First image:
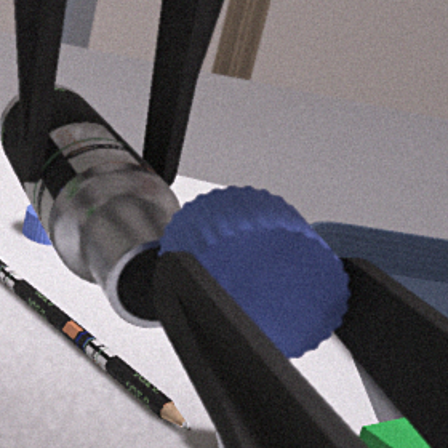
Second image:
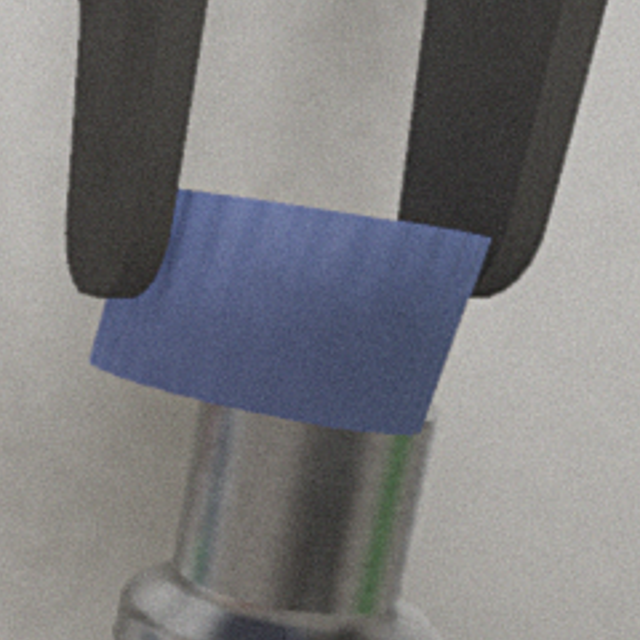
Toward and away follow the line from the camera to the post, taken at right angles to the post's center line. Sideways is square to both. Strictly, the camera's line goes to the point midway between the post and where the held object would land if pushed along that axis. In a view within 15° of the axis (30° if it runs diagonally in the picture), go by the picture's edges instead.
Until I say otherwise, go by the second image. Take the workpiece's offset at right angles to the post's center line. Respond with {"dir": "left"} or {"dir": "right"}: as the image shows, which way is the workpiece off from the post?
{"dir": "left"}

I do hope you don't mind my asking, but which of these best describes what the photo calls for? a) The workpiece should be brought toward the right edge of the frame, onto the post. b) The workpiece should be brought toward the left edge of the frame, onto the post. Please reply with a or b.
a

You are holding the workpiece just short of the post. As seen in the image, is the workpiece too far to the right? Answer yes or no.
No

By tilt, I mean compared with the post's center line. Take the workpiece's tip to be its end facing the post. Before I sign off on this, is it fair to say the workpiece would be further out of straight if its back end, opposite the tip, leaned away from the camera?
Yes

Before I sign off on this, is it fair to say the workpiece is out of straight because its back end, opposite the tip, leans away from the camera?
Yes

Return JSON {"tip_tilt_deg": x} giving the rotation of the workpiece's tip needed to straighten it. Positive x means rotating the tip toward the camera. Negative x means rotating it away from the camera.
{"tip_tilt_deg": -6}

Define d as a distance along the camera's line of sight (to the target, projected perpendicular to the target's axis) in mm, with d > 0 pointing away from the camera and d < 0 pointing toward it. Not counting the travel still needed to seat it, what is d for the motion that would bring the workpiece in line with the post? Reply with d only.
11.5

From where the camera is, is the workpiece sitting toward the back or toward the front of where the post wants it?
front

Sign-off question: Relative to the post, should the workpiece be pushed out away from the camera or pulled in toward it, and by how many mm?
Out away from the camera, 11.5 mm

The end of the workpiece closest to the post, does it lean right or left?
It leans left.

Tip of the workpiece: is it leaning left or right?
Left.

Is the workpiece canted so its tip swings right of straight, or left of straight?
Left
